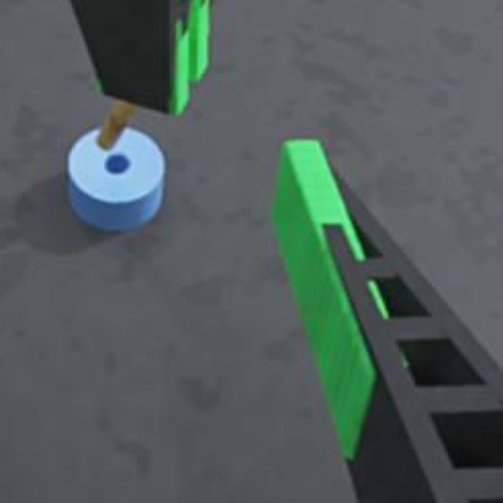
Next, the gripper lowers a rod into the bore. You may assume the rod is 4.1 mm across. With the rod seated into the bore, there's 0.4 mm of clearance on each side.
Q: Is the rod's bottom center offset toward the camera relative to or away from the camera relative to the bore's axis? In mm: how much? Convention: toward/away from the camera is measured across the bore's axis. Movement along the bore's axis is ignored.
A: Toward, 0.7 mm
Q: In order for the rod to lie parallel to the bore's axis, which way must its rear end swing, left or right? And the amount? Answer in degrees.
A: Left, 18°
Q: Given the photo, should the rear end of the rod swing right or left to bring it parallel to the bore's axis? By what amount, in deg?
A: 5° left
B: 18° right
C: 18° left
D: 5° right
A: C
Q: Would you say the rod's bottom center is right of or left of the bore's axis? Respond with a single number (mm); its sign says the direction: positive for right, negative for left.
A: -2.3
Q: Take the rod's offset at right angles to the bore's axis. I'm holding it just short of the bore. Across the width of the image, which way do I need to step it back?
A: To the right.
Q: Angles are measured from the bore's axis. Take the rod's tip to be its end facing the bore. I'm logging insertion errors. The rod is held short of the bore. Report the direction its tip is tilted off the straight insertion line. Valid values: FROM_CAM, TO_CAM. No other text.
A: FROM_CAM
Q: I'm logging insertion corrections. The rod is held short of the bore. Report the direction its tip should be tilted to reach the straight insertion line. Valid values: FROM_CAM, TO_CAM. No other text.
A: TO_CAM
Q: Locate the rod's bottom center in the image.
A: [105, 142]
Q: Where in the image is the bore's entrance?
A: [116, 163]
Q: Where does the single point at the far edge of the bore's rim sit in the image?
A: [116, 153]
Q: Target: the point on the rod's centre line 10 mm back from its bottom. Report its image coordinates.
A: [122, 114]
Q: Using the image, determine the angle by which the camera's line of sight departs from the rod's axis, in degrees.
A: 37°
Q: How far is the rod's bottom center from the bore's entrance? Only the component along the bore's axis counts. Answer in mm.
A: 7.1 mm
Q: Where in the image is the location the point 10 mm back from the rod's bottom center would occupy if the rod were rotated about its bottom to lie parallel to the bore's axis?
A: [106, 107]
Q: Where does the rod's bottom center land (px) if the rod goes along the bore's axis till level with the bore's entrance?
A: [104, 165]
